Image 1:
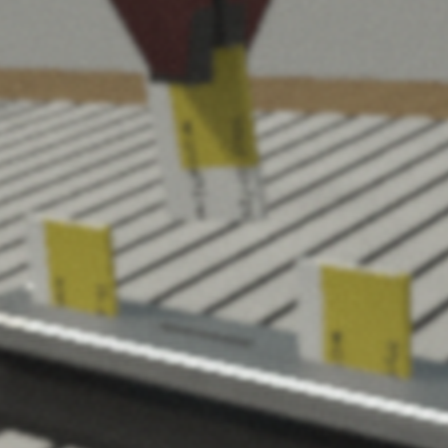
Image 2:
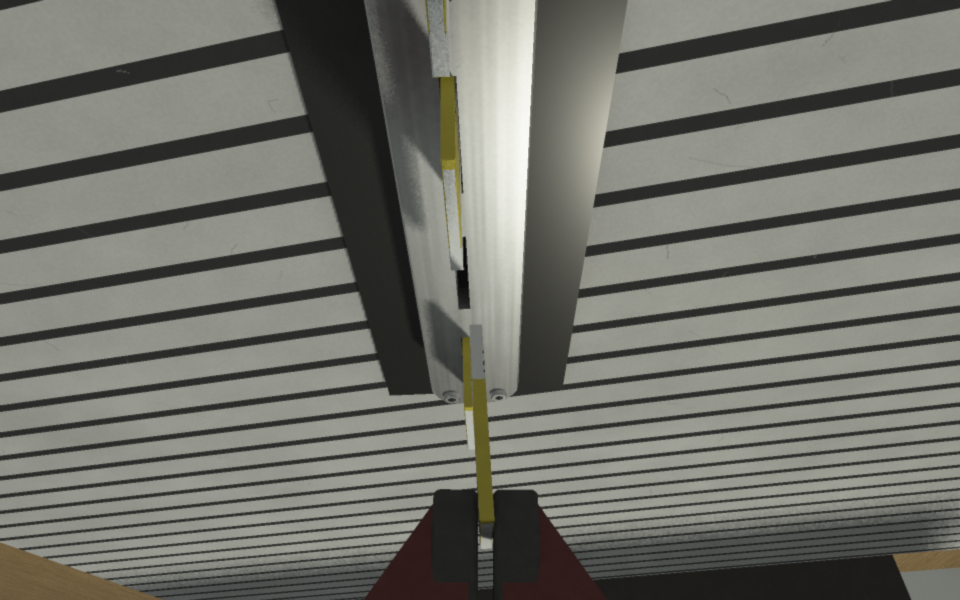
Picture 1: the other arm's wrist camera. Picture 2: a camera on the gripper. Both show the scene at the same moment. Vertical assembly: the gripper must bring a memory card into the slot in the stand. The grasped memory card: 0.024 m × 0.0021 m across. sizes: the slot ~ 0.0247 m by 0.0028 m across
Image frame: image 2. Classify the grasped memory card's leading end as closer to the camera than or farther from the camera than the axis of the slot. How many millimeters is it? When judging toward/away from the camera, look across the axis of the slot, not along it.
Closer, 7.1 mm
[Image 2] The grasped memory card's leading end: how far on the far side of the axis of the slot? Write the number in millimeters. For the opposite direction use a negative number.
-7.1
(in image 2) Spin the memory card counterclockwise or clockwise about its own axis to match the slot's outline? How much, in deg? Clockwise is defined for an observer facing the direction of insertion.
Counterclockwise, 1 deg
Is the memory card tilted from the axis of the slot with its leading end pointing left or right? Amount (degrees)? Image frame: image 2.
Left, 1 deg
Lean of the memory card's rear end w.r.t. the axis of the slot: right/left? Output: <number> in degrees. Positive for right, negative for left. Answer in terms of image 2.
1
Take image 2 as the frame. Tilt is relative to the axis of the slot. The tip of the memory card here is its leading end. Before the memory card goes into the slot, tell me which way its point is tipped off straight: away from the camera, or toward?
Toward
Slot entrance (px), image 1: (204, 334)
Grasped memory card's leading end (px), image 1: (217, 219)
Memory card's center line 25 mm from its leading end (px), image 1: (197, 88)
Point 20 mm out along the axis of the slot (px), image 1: (199, 237)
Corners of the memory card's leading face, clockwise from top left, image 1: (168, 220), (175, 218), (268, 218), (261, 221)
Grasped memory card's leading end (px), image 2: (476, 354)
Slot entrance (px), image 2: (461, 275)
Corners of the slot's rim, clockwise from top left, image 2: (452, 237), (466, 236), (470, 308), (458, 309)
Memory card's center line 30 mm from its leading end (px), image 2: (485, 523)
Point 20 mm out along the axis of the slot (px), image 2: (463, 352)
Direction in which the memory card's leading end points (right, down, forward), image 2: [-0.05, -0.86, 0.51]
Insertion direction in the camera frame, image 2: [-0.03, -0.79, 0.61]
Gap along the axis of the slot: 25.0 mm
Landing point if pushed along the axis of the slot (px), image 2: (472, 253)
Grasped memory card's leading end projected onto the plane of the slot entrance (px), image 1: (223, 343)
